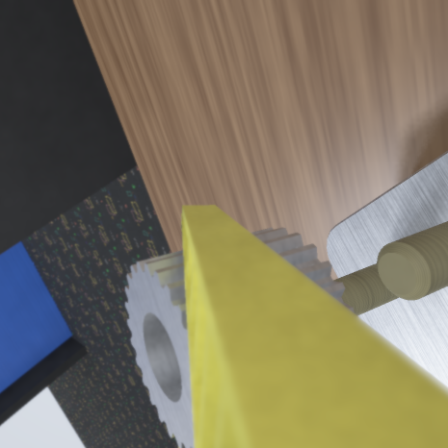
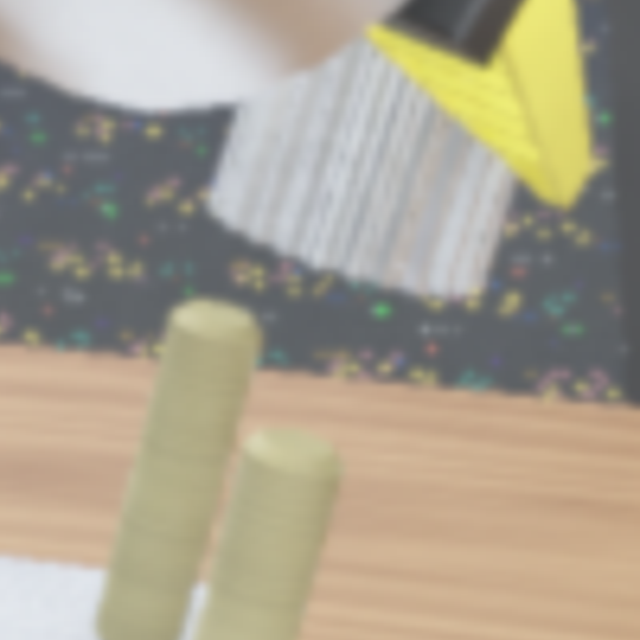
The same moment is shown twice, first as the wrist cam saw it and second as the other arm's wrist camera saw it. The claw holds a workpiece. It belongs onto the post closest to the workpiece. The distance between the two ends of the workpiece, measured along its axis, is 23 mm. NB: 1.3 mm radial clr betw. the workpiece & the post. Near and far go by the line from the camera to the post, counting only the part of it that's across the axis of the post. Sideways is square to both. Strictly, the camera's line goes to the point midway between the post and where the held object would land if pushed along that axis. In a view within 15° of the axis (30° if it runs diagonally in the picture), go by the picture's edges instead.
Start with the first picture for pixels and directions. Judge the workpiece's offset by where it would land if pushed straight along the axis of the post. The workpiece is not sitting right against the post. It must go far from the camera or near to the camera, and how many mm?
Near to the camera, by 3 mm.
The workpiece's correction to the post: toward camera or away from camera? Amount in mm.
Toward camera, 3 mm.
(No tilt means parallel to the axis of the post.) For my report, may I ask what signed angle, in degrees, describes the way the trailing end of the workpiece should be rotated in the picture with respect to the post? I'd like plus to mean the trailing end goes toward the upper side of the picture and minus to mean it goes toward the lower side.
-3°
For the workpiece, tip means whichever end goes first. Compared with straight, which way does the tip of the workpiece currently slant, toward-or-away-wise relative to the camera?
Toward the camera
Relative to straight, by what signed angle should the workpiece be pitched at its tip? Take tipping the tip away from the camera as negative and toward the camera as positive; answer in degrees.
-2°
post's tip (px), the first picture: (396, 273)
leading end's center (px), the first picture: (292, 312)
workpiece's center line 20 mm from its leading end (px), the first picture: (178, 351)
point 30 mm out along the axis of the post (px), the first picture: (248, 334)
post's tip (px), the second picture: (297, 441)
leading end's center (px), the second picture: (346, 244)
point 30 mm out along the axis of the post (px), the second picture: (376, 149)
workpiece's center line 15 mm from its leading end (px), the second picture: (392, 98)
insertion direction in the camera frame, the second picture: [-0.27, 0.94, 0.19]
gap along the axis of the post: 19 mm
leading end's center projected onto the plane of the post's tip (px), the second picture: (296, 430)
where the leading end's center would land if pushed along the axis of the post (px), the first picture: (381, 276)
